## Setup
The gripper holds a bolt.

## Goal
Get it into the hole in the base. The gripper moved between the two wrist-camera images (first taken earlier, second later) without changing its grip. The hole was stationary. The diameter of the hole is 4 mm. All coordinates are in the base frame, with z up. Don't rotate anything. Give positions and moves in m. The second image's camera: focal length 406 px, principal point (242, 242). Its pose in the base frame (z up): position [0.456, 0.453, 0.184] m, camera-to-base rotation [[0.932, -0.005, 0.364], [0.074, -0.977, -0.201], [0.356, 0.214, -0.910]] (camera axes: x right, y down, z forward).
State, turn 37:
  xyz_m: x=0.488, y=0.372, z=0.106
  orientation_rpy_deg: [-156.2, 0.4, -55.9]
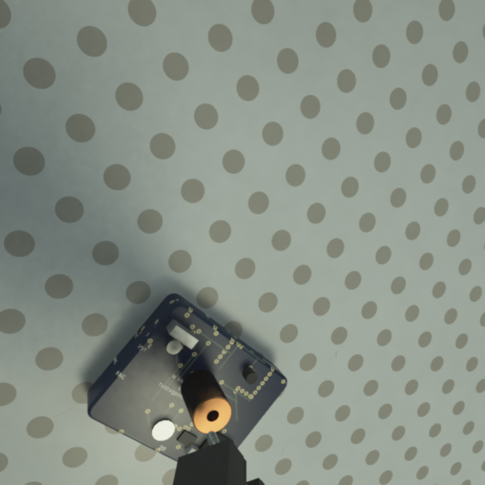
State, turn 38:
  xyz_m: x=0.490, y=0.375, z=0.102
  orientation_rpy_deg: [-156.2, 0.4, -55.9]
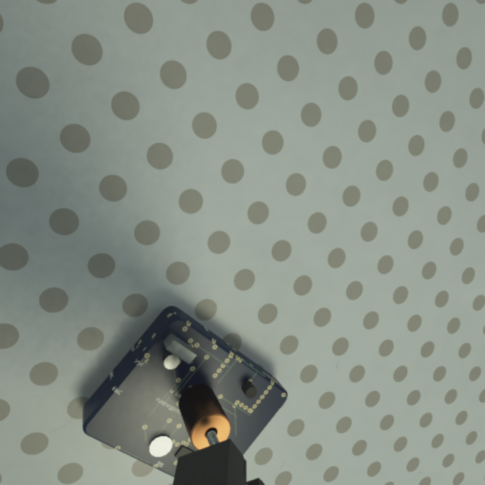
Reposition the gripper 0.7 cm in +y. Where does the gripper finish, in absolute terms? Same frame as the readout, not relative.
x=0.490, y=0.382, z=0.102

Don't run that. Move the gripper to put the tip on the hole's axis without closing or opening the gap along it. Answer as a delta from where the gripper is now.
x=0.001, y=-0.002, z=0.000

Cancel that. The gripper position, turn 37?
x=0.488, y=0.372, z=0.106
